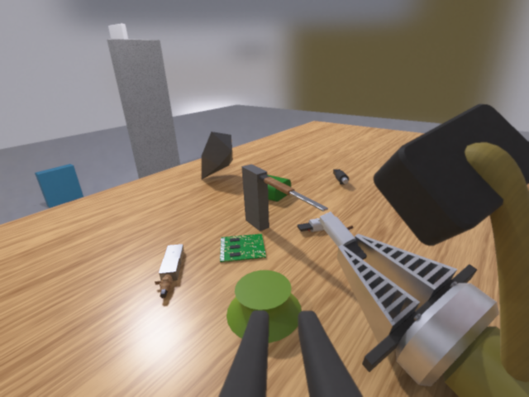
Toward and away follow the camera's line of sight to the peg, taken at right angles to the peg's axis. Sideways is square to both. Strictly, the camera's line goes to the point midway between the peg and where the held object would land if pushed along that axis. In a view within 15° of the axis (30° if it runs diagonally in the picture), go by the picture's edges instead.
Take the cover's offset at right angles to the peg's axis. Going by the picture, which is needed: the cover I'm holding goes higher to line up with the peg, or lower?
higher
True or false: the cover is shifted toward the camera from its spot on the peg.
True
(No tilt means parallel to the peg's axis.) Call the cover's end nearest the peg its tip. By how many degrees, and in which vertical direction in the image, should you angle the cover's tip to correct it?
20° down
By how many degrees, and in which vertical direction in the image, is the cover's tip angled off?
20° up
